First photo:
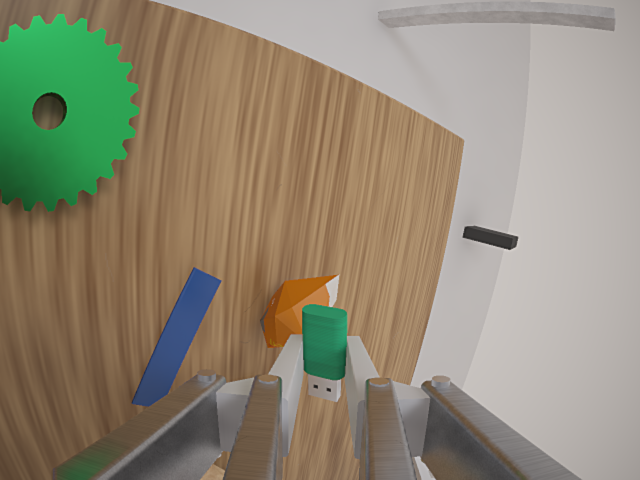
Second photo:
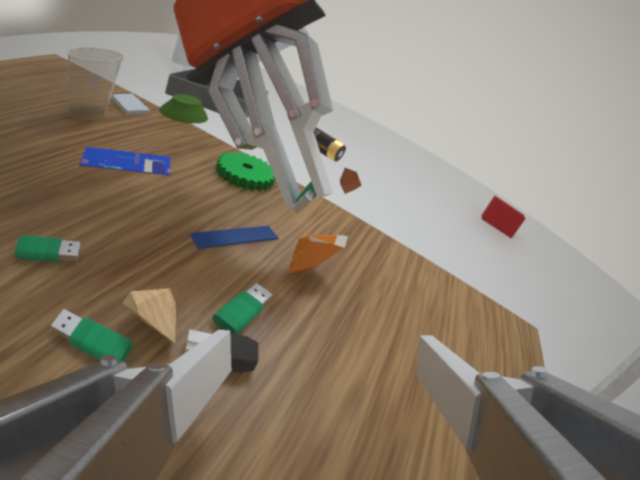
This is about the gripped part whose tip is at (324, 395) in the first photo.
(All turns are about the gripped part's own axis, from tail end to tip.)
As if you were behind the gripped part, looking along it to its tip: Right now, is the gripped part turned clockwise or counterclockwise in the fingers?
clockwise
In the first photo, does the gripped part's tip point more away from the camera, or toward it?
away
